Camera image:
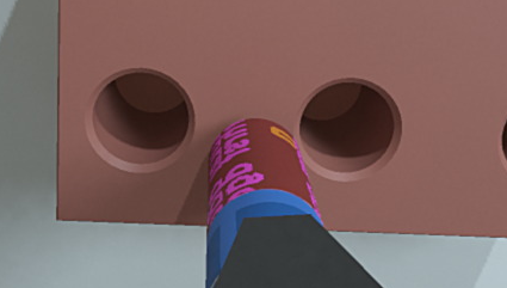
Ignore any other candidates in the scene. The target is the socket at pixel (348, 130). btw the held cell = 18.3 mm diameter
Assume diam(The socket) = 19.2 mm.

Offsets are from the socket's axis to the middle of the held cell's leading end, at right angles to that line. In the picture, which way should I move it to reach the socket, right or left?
right
